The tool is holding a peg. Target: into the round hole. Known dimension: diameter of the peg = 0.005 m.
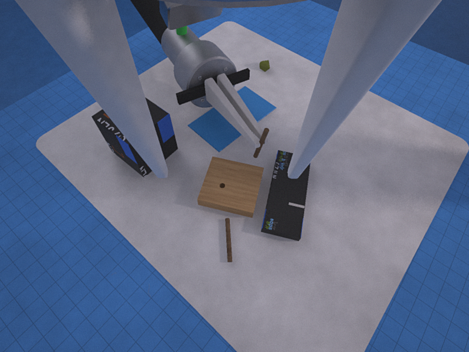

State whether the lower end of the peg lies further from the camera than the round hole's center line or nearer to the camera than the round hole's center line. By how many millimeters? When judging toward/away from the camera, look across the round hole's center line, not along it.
further, 25.8 mm

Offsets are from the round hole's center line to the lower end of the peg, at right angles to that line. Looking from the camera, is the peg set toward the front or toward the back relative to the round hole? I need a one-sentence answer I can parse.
It is set toward the back.

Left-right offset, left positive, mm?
-34.9 mm

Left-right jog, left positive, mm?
34.9 mm

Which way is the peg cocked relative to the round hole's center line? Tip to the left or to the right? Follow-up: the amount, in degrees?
left, 7.8°

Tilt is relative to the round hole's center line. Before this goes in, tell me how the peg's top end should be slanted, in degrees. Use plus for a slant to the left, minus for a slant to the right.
+7.8°
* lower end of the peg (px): (255, 156)
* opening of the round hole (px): (222, 185)
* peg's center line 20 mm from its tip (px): (259, 146)
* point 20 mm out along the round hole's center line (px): (222, 176)
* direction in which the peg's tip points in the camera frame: [-0.15, 0.46, 0.87]
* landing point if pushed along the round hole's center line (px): (253, 169)
